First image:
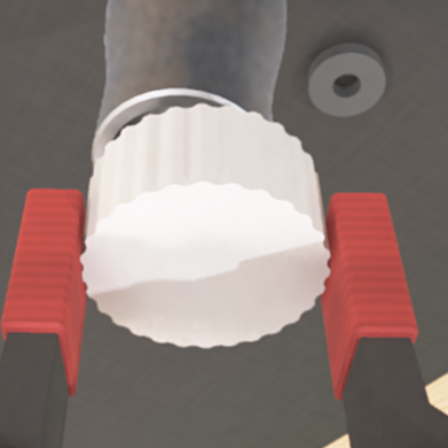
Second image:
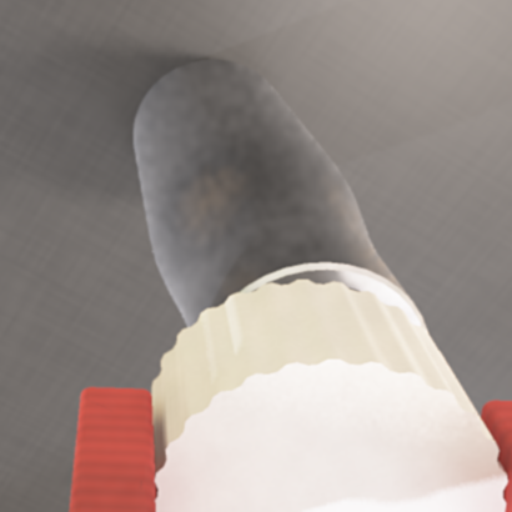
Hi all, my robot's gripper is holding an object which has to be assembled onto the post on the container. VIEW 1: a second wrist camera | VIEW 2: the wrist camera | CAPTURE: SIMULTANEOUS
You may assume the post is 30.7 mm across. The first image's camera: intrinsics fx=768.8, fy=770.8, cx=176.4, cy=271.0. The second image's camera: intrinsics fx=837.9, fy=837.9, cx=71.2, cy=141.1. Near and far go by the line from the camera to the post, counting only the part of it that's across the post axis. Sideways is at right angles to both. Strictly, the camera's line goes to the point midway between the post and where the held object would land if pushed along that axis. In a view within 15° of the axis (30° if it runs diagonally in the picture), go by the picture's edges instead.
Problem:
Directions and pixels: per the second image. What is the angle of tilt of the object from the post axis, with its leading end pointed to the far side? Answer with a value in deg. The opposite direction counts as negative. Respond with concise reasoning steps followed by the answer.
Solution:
If it were straight, the object would be seen about 39° from end-on
It's seen about 38° from end-on
Its rear end leans 39 - 38 = 1° to the near side, so its leading end points to the far side
Answer: 1

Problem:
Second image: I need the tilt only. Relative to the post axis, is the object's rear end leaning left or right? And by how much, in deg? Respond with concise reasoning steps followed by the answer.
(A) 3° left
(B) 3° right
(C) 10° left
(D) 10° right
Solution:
Leading end at [298, 411]
10 mm back along its center line: [314, 466]
If it were straight, that would be at [319, 467]
The difference has a component of 4.7 px left
At about 8.91 px/mm, that's 4.7 / 8.91 = 0.5 mm
Its rear end leans asin(0.5 / 10) = 3° that way, so its leading end points right
Answer: A
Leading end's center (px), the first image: [203, 197]
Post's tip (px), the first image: [181, 167]
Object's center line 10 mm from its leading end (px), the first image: [204, 242]
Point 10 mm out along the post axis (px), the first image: [177, 208]
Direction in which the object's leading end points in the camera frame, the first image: [0.01, -0.75, 0.66]
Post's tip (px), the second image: [315, 368]
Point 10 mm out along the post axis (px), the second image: [336, 416]
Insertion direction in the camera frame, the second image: [0.01, -0.33, 0.95]
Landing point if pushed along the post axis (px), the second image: [283, 373]
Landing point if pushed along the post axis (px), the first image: [205, 164]
